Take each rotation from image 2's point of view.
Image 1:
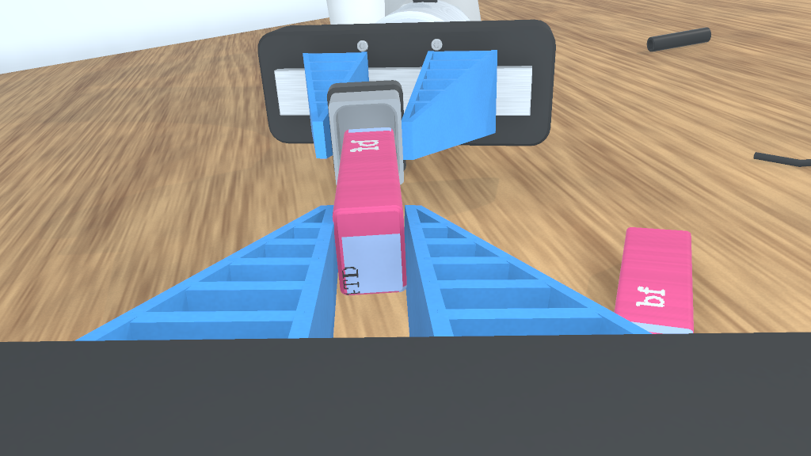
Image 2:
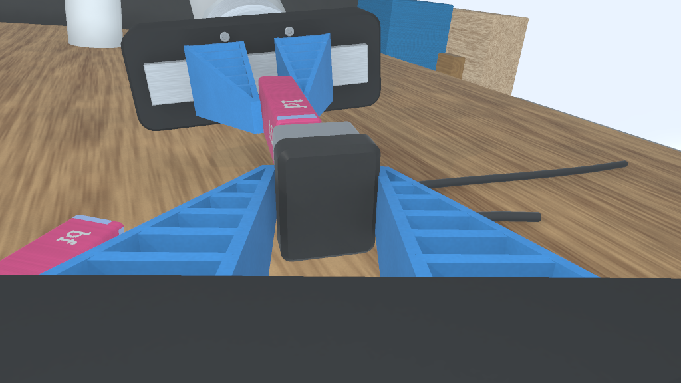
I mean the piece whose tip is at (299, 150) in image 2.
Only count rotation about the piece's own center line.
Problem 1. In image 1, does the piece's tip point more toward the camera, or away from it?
away
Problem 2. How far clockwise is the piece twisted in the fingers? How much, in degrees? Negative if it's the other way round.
3.8
